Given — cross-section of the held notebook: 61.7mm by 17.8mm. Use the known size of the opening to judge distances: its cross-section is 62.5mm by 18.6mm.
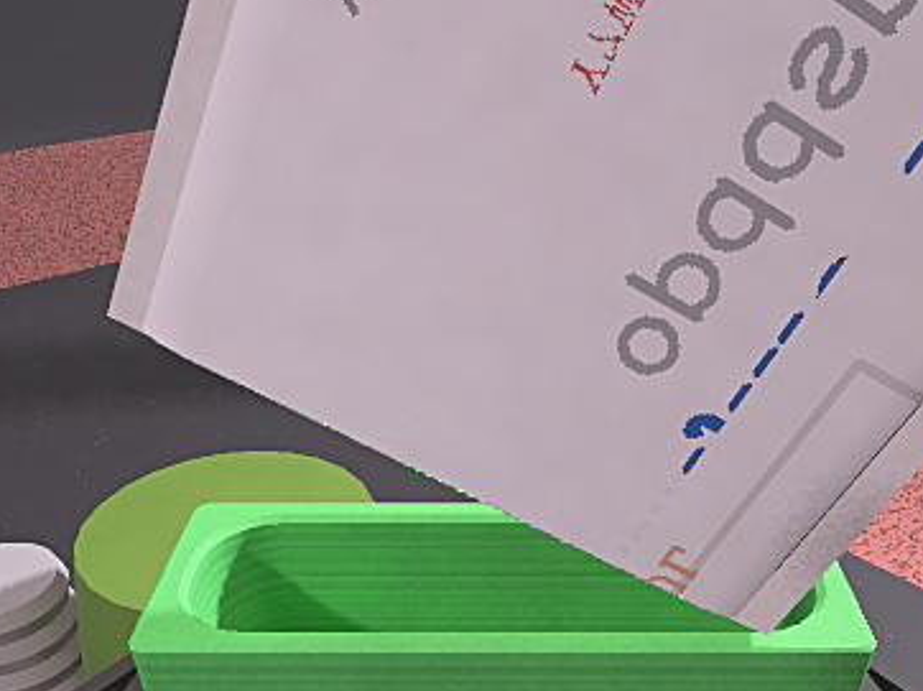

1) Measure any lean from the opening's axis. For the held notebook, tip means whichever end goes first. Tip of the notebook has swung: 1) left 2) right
1
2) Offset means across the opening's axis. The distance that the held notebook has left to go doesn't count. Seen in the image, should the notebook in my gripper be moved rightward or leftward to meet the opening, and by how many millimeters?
Rightward, 2.9 mm
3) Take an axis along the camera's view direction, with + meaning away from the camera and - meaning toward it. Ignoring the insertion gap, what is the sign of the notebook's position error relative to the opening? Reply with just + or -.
-
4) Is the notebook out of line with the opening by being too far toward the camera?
Yes
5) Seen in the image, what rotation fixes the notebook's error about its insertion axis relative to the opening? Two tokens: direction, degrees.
anticlockwise 4
